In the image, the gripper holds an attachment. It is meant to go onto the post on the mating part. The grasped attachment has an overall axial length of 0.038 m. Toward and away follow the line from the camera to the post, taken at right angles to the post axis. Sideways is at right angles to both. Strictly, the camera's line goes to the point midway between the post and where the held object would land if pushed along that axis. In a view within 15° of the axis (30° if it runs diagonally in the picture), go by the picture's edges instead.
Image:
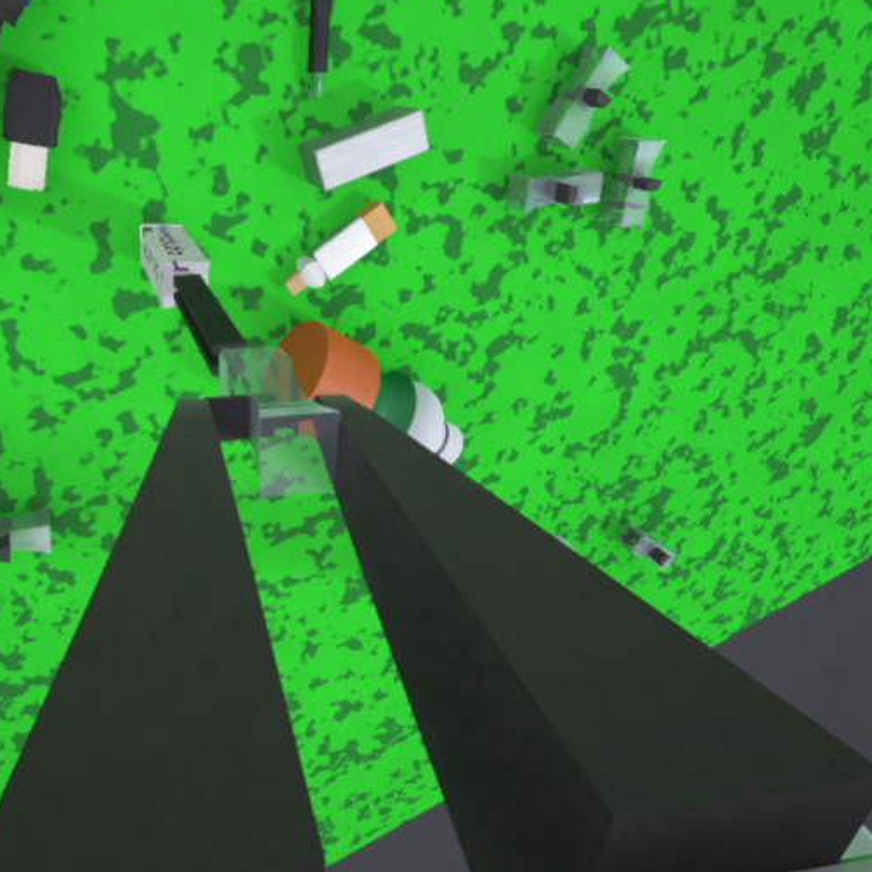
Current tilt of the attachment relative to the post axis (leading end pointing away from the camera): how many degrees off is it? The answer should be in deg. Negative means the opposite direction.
7
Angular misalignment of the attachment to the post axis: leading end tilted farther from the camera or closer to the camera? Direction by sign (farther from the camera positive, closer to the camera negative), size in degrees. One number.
7
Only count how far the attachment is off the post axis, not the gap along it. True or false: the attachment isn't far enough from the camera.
True
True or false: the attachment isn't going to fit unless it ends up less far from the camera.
False
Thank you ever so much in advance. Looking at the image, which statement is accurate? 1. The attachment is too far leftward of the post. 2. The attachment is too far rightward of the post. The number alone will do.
2
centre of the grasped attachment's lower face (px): (249, 376)
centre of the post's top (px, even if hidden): (231, 362)
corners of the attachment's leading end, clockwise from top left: (219, 348), (280, 345), (278, 402), (219, 406)
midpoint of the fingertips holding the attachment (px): (260, 409)
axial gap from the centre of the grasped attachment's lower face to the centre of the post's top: 15.4 mm
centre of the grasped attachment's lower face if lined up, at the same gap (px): (248, 391)
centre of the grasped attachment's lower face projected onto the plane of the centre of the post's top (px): (232, 348)
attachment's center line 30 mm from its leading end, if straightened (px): (295, 450)
